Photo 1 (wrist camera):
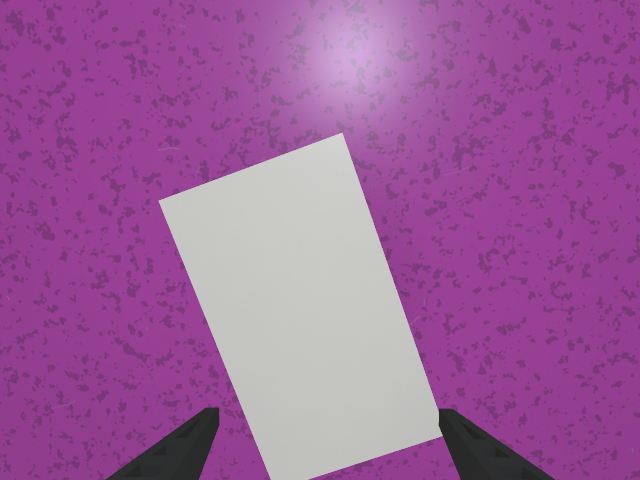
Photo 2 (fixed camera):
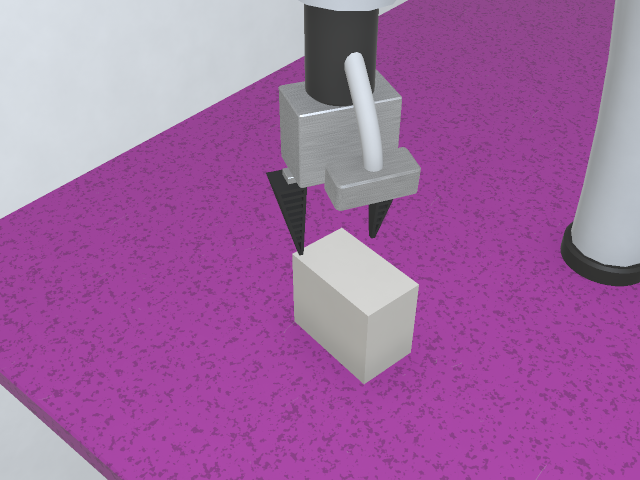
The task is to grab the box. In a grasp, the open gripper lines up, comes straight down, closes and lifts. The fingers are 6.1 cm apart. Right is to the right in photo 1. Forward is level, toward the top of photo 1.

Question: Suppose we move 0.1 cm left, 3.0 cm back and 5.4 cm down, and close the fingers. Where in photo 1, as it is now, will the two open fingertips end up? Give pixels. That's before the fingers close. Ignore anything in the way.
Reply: [255, 406] and [394, 407]

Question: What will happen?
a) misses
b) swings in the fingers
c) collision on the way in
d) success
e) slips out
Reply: e
